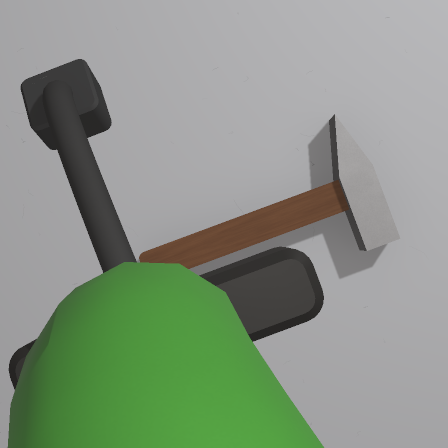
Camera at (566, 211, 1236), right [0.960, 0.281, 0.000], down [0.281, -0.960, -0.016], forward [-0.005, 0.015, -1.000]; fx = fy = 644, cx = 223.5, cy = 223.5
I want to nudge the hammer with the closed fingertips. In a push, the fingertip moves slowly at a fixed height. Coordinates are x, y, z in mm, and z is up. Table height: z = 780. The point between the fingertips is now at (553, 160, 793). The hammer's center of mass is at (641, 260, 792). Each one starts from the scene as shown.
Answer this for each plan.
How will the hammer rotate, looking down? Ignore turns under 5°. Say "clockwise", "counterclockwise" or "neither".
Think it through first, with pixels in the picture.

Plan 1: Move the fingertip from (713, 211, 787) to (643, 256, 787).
Center of mass: (349, 197)
Path: (427, 294) to (349, 203)
Looking along the push, its line passes 2 mm left of the center of mass.
That leaves almost no lever to turn it.
Answer: neither

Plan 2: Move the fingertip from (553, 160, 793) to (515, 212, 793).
Center of mass: (349, 197)
Path: (185, 300) to (153, 212)
Looking along the push, its line passes 130 mm left of the center of mass.
Pushing on the left turns it clockwise.
Answer: clockwise

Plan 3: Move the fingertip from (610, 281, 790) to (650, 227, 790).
Center of mass: (349, 197)
Path: (313, 154) to (347, 246)
Looking along the push, its line passes 13 mm right of the center of mass.
Pushing on the right turns it counterclockwise.
Answer: counterclockwise
